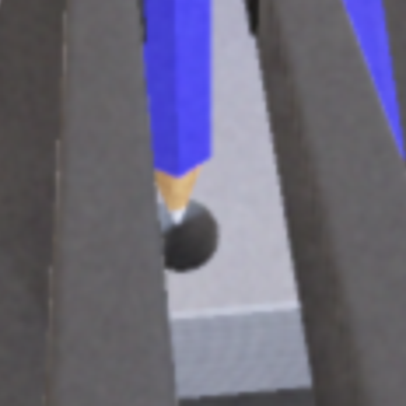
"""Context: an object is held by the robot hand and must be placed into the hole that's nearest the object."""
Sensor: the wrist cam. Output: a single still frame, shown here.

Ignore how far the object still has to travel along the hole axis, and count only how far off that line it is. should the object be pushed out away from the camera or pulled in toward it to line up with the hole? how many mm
pushed out away from the camera, 2.9 mm
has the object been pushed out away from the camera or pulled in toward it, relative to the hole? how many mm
pulled in toward the camera, 2.9 mm
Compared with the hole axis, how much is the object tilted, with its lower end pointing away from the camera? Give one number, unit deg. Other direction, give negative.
0
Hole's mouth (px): (180, 234)
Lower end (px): (176, 219)
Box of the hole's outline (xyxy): [140, 197, 219, 272]
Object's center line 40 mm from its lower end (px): (172, 43)
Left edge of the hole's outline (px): (140, 234)
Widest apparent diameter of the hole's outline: 79 px
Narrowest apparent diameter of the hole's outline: 75 px
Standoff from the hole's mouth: 9.0 mm
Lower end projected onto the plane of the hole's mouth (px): (177, 252)
